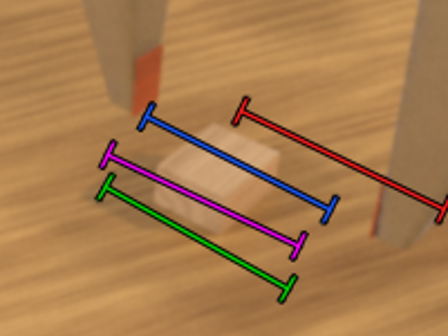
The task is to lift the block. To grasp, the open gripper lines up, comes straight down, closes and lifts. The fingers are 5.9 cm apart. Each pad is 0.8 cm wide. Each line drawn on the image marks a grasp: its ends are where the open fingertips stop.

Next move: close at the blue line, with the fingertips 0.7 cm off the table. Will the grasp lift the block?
Yes
